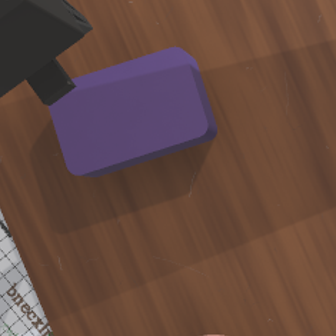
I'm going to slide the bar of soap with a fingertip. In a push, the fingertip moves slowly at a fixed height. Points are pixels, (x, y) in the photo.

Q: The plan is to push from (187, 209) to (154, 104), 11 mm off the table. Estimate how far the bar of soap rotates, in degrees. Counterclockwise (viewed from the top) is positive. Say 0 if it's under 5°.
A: 30
